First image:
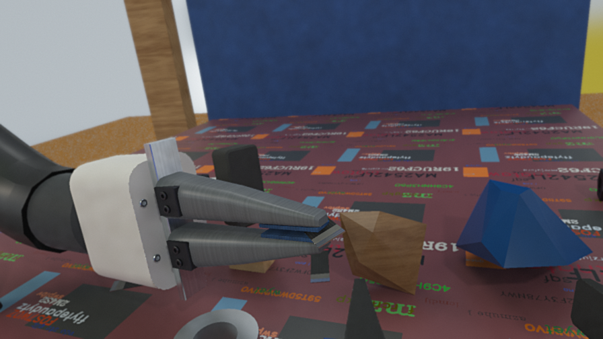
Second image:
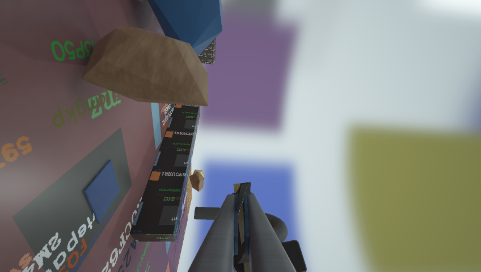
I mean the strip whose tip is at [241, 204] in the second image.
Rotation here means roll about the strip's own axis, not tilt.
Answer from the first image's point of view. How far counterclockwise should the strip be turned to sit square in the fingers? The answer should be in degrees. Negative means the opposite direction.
-19
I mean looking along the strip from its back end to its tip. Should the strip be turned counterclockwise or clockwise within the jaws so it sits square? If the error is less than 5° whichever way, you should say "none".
Counterclockwise
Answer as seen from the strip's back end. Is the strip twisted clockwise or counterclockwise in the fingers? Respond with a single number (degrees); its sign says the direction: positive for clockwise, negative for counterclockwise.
19
